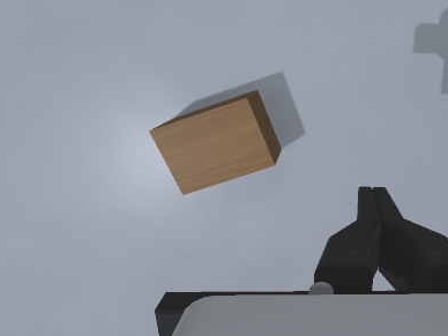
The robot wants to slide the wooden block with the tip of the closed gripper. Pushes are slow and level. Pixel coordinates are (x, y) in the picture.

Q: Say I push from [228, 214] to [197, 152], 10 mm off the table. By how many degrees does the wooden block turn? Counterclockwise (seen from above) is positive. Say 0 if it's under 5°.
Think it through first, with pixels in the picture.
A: In the picture, it goes mostly up.
The center of mass is at [221, 140].
The push's line passes left of the center of mass.
Pushing up, left of the center of mass, turns it clockwise.
Answer: -37
